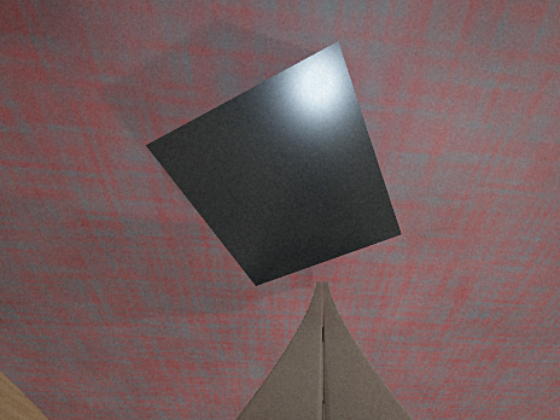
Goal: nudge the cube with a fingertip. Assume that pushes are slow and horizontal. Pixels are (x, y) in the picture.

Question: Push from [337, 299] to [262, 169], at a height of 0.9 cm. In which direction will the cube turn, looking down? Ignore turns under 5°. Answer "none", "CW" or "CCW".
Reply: CW
